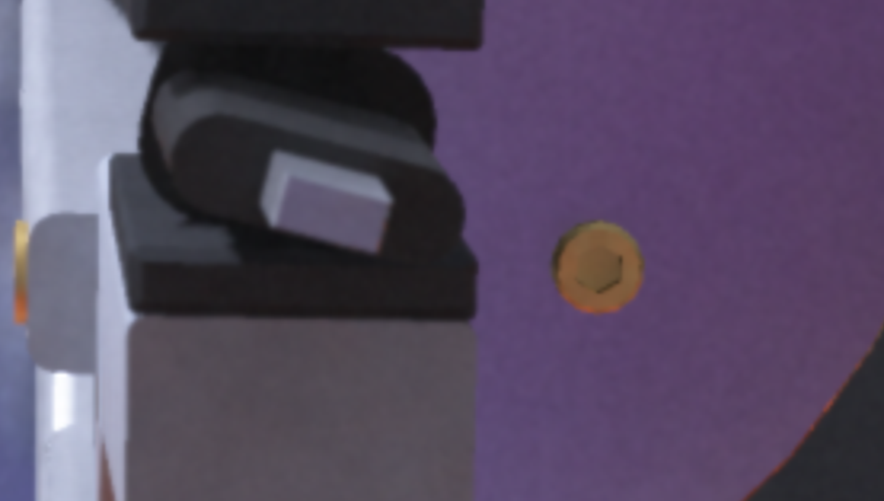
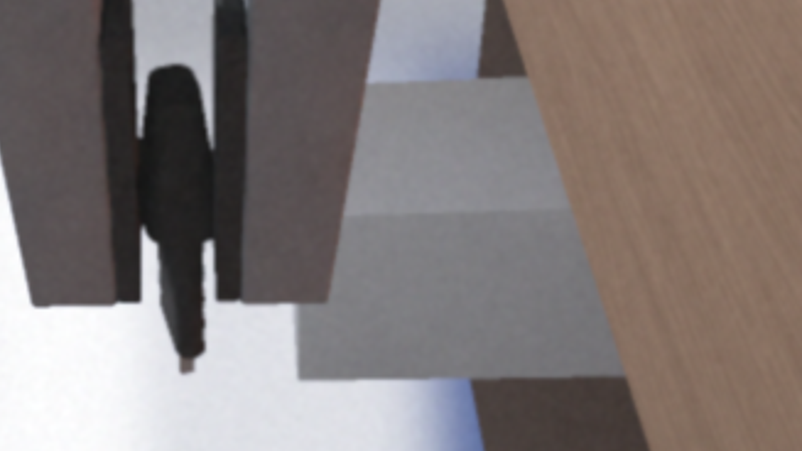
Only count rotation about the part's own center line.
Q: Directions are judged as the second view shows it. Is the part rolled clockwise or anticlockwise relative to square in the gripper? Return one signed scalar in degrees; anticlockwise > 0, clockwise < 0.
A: 13.7
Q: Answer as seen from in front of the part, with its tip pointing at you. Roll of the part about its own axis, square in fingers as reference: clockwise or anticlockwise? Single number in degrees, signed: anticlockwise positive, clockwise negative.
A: -13.7
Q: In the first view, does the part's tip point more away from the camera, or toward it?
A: toward
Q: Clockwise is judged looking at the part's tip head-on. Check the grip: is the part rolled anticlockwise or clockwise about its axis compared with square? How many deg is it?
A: clockwise, 13.7°
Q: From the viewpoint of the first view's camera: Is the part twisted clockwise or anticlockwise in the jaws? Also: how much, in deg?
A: clockwise, 13.7°
